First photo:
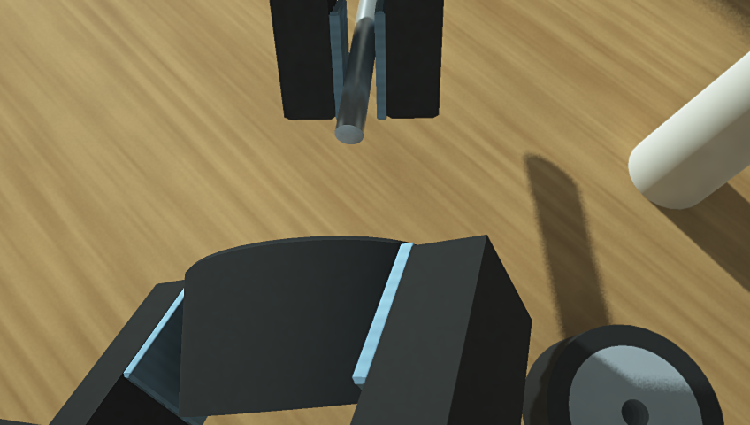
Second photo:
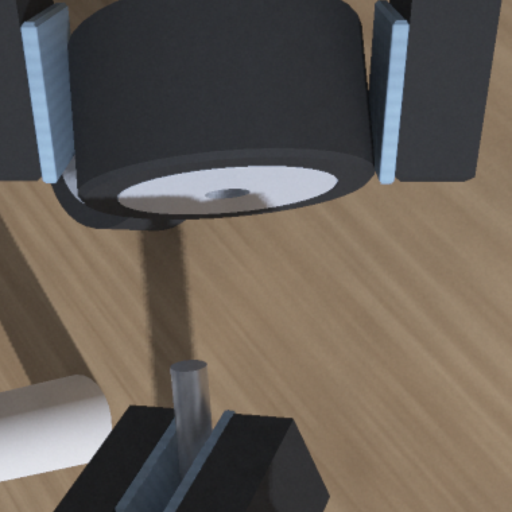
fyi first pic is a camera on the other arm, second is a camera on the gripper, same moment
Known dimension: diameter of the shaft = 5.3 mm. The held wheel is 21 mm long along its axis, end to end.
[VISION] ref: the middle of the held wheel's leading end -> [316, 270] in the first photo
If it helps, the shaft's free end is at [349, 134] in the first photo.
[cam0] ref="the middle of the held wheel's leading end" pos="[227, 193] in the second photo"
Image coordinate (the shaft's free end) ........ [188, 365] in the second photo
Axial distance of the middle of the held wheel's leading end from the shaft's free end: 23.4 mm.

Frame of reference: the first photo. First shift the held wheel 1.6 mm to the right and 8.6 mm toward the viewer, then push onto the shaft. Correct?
Not yet. Tilt the held wheel's tail end 12° to the left and 11° toward the viewer, pivoting on its leading end. Then make that move, and slide it straight on.
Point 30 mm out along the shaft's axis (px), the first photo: [323, 288]
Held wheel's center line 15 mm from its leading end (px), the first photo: [320, 363]
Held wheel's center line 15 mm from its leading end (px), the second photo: [218, 90]
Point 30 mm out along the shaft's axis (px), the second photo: [169, 151]
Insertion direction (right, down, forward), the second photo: [0.07, 0.97, 0.22]
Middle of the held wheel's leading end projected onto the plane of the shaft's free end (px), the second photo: [238, 351]
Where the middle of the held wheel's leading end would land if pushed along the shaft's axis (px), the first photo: [335, 162]
